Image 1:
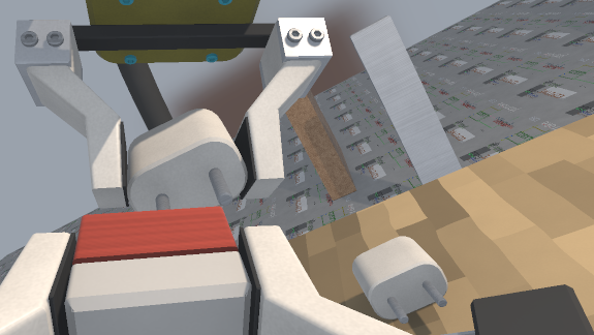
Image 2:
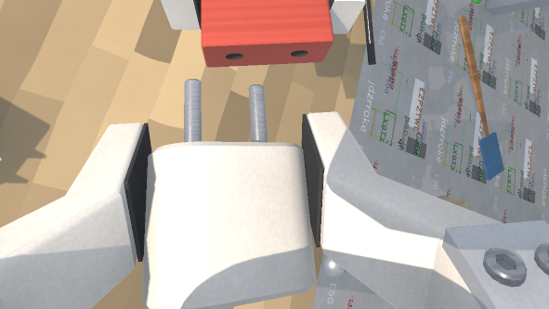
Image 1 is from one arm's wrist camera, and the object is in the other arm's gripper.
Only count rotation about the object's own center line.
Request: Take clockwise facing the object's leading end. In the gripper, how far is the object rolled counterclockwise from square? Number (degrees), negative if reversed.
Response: +25.1
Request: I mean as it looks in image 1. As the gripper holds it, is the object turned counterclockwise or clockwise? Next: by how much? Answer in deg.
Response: 25.1° counterclockwise
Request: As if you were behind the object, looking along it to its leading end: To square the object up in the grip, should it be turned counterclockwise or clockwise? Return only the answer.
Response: counterclockwise
